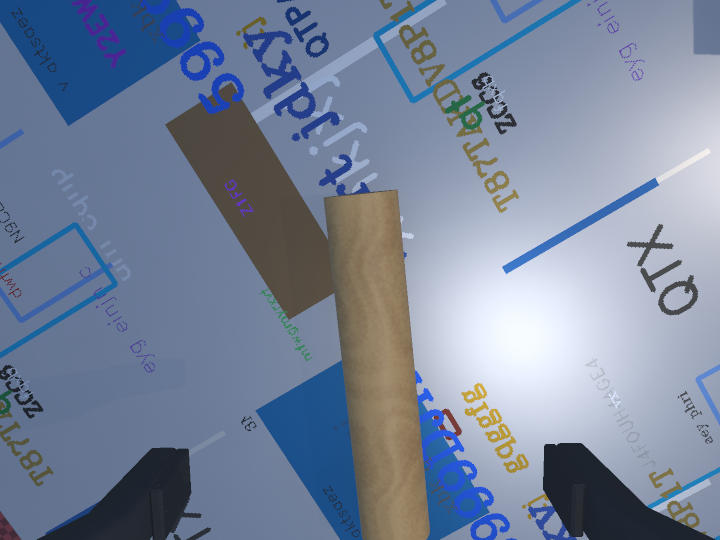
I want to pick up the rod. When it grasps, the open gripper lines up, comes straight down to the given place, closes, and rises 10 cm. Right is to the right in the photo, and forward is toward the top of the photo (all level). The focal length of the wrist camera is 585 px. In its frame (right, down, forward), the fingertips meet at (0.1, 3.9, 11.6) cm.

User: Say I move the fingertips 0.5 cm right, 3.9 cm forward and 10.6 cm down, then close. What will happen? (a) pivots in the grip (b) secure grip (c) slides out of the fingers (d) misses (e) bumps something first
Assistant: b

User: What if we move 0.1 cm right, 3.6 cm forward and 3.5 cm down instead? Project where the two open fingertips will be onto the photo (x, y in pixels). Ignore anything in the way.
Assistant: (227, 267) and (508, 263)

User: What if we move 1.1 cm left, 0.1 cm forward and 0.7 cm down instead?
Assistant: (149, 448) and (482, 444)

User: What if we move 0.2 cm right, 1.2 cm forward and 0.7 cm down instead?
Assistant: (207, 401) and (543, 396)
